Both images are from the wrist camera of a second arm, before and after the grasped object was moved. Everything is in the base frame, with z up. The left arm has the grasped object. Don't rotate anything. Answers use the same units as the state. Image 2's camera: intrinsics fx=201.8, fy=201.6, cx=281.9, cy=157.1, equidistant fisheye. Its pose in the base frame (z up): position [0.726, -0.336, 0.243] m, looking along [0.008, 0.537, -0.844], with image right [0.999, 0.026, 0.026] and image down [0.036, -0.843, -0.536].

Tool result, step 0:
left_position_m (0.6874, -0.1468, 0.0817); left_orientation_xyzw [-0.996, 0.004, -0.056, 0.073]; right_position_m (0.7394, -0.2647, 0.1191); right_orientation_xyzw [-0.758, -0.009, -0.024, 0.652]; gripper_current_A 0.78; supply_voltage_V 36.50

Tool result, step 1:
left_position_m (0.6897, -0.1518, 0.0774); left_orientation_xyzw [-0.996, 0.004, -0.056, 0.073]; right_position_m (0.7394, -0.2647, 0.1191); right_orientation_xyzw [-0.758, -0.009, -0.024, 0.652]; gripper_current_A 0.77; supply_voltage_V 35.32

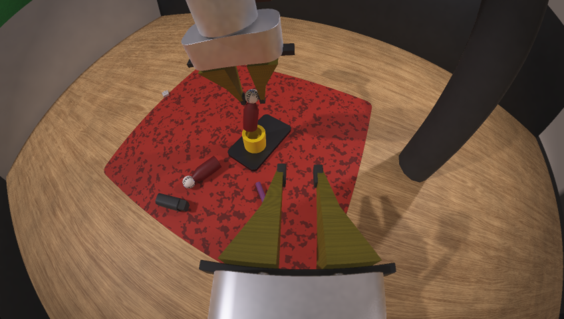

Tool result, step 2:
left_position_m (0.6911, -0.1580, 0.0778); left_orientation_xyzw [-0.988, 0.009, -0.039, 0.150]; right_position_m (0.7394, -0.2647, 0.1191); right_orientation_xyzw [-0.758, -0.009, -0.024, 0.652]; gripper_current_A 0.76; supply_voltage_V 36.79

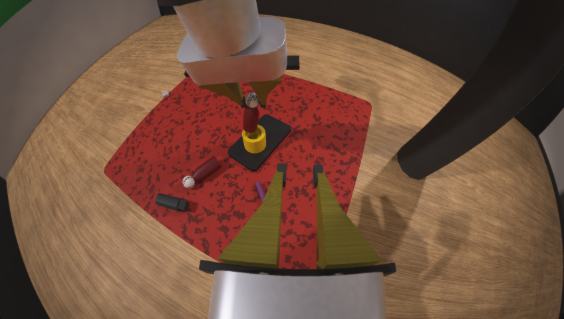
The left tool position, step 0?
(0.6874, -0.1468, 0.0817)
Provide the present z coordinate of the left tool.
0.0778
